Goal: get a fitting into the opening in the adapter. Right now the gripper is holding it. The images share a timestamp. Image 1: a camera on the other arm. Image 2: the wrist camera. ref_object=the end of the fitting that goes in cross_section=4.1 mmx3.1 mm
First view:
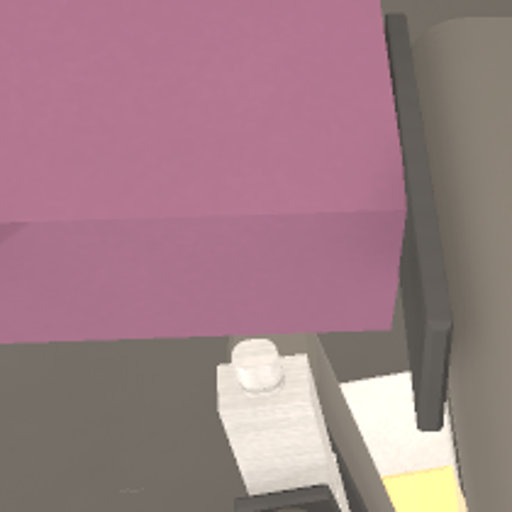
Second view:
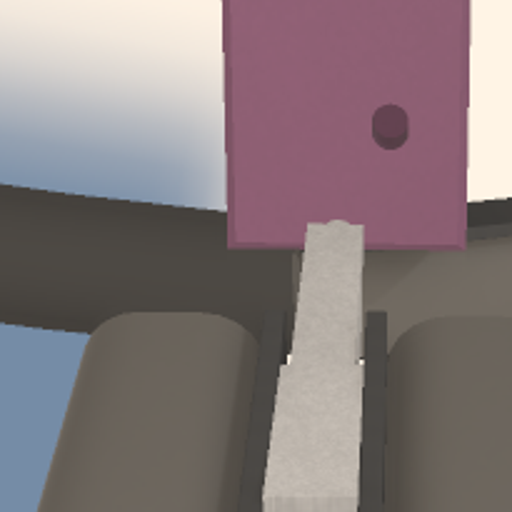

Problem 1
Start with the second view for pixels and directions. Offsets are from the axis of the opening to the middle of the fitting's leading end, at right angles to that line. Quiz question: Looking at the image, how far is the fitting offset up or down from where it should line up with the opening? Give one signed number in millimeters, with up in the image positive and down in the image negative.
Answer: -4 mm

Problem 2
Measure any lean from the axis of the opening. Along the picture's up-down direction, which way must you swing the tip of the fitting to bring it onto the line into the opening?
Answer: Downward

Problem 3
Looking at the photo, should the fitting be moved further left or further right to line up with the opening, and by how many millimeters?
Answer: Further right, 4 mm
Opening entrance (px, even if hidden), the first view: (203, 248)
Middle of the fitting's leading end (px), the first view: (253, 354)
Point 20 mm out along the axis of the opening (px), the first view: (205, 379)
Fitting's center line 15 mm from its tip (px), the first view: (278, 432)
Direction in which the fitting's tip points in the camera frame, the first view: [-0.16, -0.69, -0.71]
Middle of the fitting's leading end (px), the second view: (338, 240)
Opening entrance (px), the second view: (390, 127)
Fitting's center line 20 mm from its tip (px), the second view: (327, 364)
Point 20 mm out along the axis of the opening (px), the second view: (386, 180)
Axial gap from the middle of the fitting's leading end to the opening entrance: 24 mm
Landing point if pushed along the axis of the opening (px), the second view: (349, 169)
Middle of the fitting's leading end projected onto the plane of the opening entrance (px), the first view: (258, 200)

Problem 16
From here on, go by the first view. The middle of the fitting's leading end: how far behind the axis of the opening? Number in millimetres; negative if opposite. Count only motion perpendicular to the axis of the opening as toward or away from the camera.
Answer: 4

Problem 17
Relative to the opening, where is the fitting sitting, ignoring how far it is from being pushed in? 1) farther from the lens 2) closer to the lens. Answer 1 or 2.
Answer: 1

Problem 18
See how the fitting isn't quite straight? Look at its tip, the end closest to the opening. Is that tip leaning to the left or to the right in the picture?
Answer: Left

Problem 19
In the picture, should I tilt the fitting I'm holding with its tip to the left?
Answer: No
